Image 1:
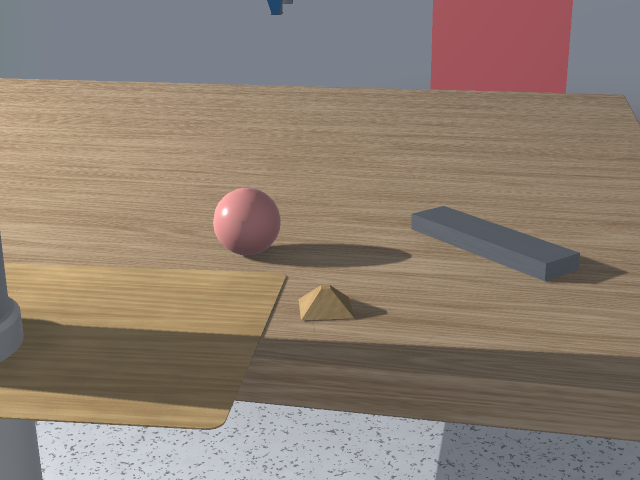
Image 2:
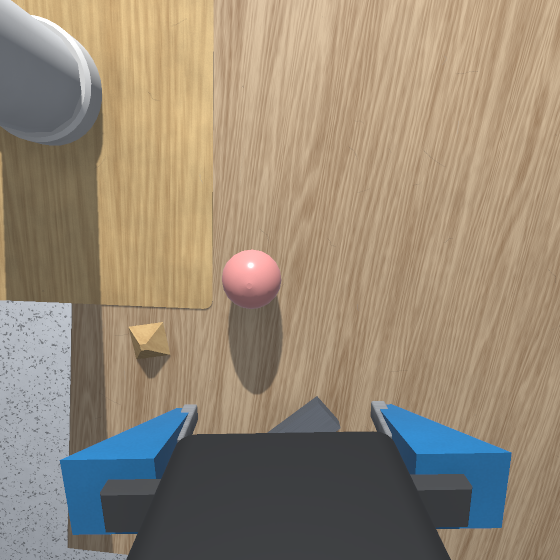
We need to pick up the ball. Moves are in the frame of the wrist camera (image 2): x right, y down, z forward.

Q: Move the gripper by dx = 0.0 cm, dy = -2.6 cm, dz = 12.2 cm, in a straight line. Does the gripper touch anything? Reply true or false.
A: false

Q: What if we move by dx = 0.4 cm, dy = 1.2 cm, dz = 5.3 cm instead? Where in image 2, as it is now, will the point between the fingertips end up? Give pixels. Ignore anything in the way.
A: (290, 398)

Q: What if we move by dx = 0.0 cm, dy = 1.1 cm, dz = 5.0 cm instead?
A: (283, 397)
